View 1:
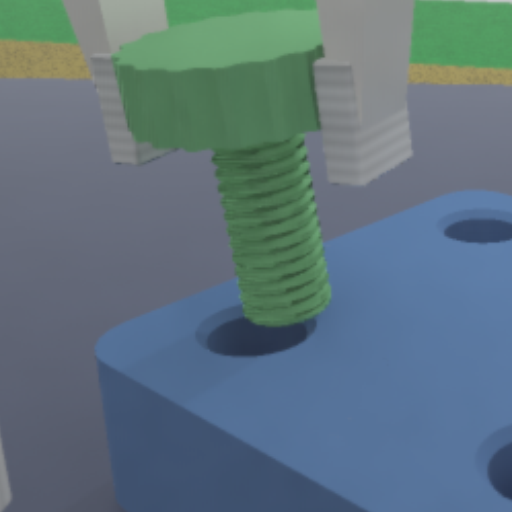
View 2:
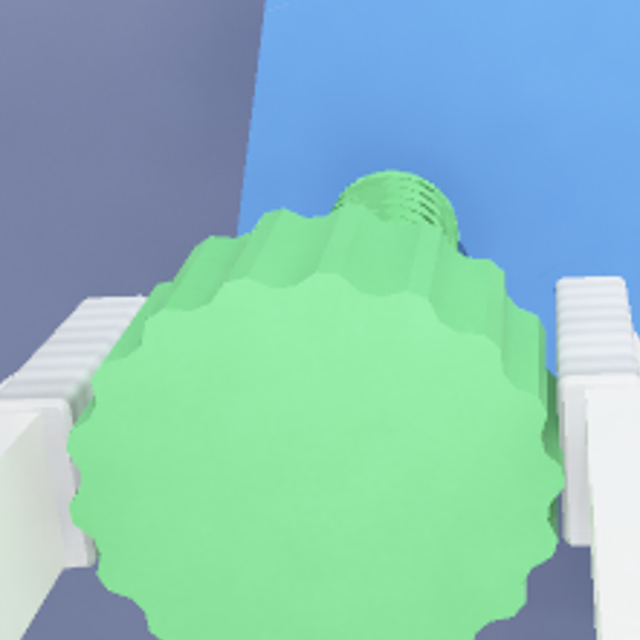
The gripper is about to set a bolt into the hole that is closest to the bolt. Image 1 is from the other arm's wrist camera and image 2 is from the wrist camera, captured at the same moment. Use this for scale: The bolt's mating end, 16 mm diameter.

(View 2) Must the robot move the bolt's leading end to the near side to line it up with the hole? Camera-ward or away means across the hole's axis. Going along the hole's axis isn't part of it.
no
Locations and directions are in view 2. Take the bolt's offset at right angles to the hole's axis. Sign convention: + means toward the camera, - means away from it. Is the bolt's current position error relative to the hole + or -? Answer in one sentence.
The error is +.
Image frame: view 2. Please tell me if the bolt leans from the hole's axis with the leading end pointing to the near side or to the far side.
near side
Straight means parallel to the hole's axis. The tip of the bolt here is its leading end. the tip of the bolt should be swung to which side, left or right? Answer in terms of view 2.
left
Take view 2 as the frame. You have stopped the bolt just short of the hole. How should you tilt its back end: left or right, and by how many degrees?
Right, 2.6°
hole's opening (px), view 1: (256, 327)
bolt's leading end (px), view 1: (288, 305)
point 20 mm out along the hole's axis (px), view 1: (248, 219)
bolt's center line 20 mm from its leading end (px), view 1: (268, 202)
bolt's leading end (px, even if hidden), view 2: (394, 228)
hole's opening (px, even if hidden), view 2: (392, 287)
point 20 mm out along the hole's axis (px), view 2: (380, 362)
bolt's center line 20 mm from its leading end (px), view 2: (370, 311)
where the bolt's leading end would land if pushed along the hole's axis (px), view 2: (394, 226)
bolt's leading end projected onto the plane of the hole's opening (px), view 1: (288, 310)
